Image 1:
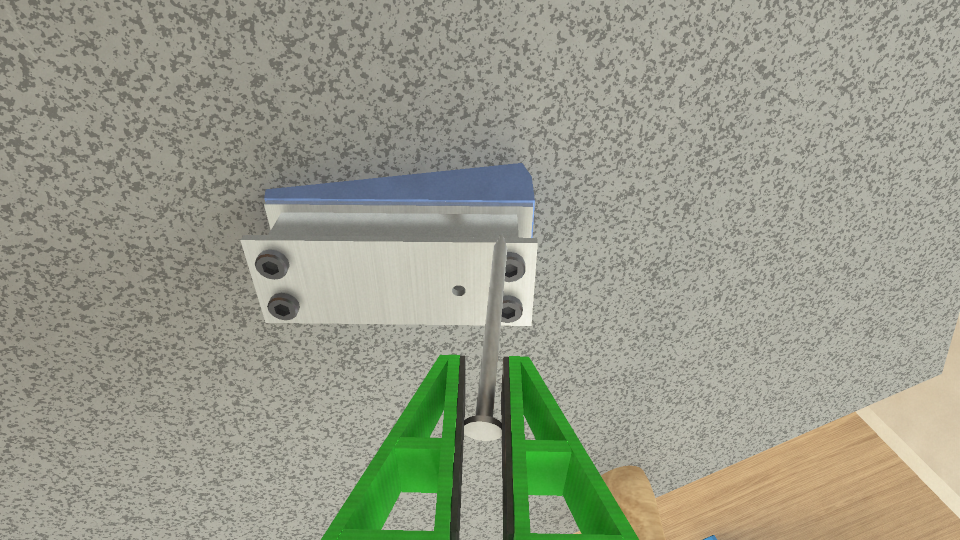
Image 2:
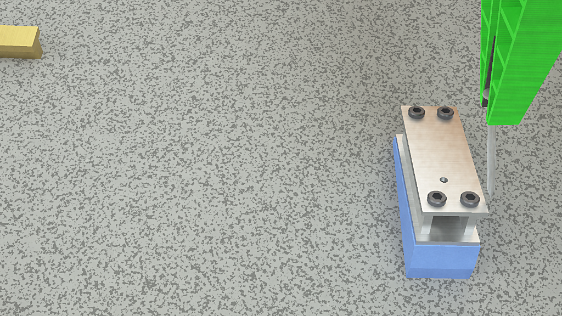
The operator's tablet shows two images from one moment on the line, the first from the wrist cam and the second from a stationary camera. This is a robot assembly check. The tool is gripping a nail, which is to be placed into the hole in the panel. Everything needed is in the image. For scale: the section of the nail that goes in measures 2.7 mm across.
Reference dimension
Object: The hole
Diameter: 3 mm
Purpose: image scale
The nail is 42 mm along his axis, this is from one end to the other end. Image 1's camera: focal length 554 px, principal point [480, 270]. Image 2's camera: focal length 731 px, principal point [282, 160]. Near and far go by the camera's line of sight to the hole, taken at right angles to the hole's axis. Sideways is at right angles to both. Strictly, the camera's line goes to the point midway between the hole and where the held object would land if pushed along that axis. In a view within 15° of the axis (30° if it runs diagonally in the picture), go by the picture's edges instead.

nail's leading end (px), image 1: [501, 234]
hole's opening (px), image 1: [458, 290]
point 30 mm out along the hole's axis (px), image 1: [450, 400]
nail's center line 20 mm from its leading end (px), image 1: [494, 312]
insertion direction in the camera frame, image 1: [0.02, -0.59, 0.80]
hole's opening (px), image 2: [443, 179]
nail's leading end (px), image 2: [490, 197]
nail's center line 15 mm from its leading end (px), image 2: [491, 162]
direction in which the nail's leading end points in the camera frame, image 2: [0.15, 0.80, 0.58]
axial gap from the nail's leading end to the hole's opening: 0 mm
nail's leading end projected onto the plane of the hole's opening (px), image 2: [490, 197]
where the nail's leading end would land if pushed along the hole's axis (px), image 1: [501, 233]
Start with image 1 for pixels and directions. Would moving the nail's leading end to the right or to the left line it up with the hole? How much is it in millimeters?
9 mm left
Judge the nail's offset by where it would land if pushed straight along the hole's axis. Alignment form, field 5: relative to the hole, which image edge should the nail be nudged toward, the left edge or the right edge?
Left edge
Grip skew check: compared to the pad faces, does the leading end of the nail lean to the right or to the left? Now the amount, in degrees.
4° right
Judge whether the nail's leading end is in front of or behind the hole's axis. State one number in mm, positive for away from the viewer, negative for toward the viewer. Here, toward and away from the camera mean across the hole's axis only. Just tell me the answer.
-15
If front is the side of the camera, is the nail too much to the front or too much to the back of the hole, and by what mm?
Too much to the front, 15 mm.
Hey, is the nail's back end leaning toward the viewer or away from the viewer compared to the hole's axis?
away
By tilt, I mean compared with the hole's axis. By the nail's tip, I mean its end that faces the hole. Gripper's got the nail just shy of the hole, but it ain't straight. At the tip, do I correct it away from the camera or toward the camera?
Away
